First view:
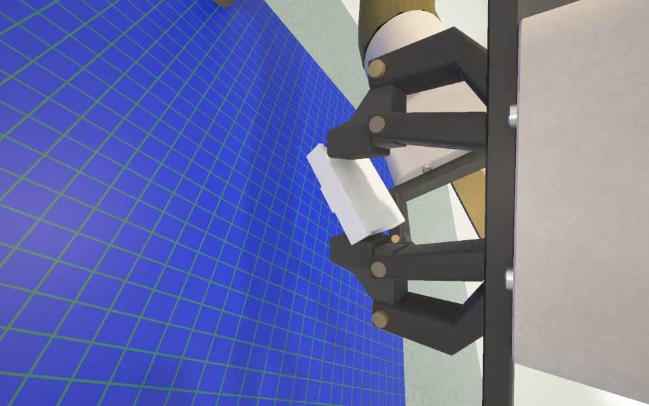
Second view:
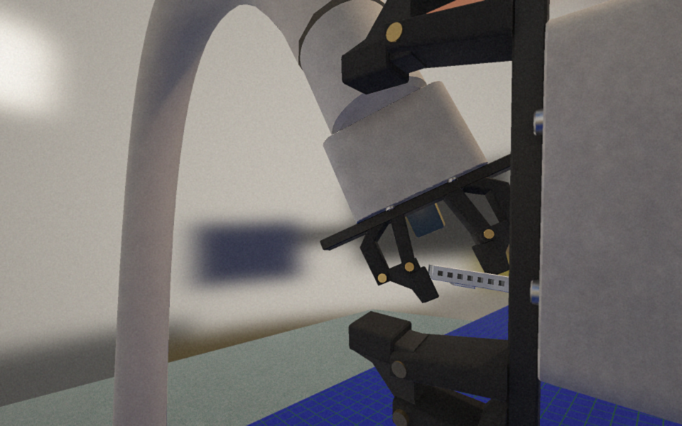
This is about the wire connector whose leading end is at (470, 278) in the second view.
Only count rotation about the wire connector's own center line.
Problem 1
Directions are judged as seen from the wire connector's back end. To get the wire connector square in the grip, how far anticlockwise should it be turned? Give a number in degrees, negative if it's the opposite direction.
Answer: -31.7
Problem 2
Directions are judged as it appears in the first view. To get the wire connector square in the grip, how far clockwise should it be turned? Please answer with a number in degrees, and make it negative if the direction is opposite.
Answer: 31.7
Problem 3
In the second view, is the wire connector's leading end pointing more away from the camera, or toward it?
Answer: toward
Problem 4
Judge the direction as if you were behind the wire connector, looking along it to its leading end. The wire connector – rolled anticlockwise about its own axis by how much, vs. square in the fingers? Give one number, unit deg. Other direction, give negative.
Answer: 31.7
